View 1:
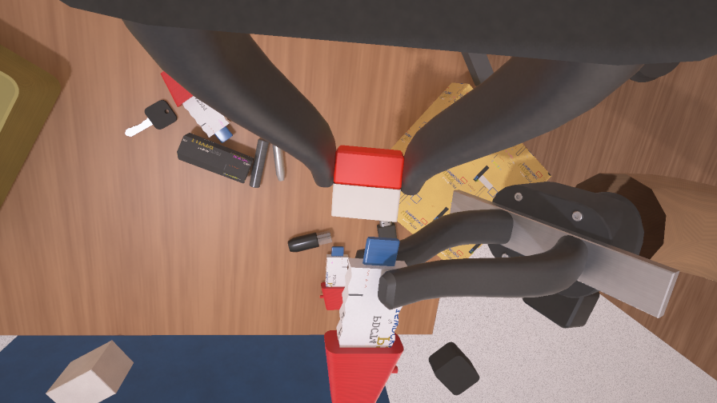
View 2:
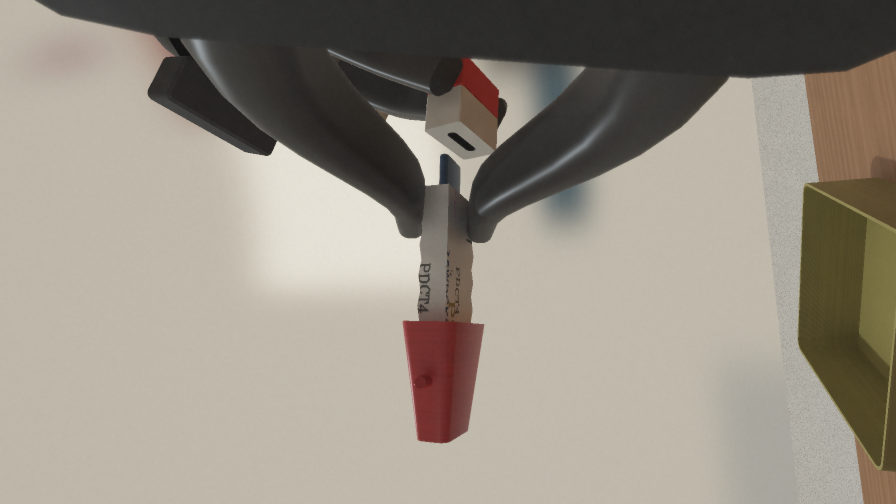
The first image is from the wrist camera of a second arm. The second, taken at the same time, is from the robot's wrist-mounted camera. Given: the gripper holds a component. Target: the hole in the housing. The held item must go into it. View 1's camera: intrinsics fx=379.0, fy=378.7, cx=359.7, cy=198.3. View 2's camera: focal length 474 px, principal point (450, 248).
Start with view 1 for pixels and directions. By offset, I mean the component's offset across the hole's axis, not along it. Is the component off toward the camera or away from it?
away
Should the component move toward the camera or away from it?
toward
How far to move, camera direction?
2.1 mm toward the camera.
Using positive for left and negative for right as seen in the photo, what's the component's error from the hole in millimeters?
-8.3 mm
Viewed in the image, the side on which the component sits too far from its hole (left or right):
Right
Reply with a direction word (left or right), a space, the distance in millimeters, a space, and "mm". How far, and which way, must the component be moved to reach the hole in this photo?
left 8.3 mm
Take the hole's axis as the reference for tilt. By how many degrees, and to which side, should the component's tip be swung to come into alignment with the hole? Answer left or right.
4.2 degrees, left
